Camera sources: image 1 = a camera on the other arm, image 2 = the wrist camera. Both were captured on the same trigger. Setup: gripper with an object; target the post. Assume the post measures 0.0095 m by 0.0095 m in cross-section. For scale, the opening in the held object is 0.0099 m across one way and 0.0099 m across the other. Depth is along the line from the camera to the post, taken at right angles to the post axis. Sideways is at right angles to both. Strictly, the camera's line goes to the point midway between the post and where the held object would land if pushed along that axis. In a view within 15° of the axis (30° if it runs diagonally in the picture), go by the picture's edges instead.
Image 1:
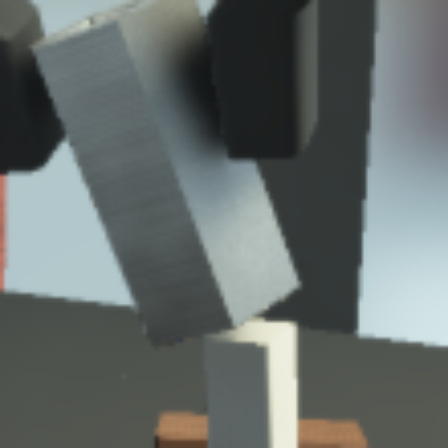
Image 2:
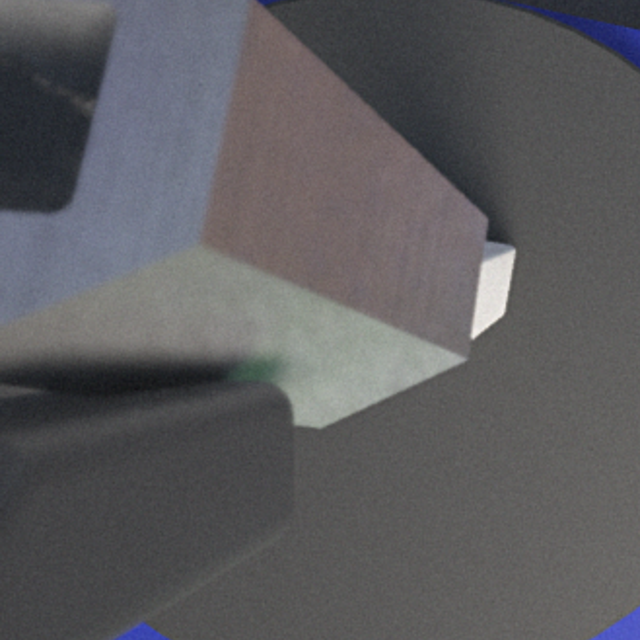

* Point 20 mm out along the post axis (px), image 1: (243, 179)
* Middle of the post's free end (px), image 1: (249, 330)
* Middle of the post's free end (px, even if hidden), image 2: (366, 323)
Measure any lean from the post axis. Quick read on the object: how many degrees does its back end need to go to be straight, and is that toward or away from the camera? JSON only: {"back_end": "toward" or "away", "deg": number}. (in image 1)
{"back_end": "away", "deg": 2}
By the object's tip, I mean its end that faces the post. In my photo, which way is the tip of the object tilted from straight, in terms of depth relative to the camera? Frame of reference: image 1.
Away from the camera
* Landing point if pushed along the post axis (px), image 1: (220, 330)
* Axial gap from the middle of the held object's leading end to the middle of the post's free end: 3.2 mm
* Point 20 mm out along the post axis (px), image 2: (279, 362)
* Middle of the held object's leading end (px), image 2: (348, 281)
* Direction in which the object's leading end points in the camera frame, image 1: [0.36, 0.87, 0.33]
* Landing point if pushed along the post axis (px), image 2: (359, 277)
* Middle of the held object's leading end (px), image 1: (219, 307)
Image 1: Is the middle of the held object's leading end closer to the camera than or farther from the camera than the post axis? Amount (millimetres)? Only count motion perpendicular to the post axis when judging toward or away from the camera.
Farther, 0.6 mm
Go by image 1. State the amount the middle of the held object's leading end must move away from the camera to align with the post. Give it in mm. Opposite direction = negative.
-0.6
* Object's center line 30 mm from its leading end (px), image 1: (136, 91)
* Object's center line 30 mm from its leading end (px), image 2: (114, 167)
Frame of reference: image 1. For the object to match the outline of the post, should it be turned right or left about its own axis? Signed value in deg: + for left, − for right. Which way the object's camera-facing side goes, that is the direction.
5
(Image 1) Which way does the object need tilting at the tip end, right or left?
Left
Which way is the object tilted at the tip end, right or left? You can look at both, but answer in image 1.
Right
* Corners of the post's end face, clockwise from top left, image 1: (201, 337), (231, 317), (296, 323), (268, 344)
